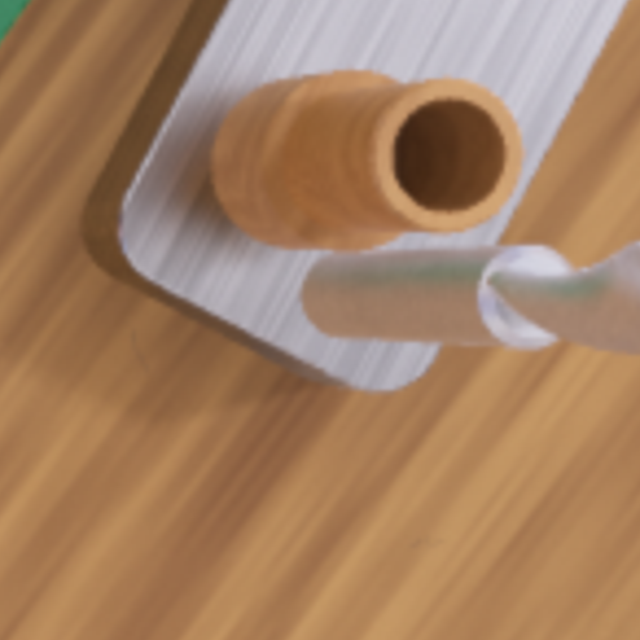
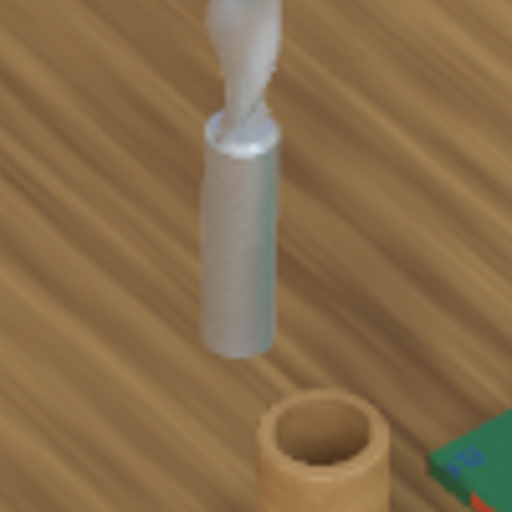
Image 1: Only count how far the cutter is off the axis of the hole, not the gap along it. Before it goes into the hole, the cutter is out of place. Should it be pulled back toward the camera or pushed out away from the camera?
Pushed out
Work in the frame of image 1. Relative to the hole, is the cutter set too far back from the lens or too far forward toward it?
Too far forward toward the lens, 10.0 mm.
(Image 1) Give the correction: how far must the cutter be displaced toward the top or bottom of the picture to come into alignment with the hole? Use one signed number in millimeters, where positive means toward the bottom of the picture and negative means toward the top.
-12.6 mm
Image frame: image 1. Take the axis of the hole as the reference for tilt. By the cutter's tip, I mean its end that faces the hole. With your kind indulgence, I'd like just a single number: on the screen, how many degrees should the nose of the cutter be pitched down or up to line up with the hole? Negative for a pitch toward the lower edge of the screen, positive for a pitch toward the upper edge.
+2°
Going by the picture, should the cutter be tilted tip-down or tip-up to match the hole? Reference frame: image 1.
tip-up
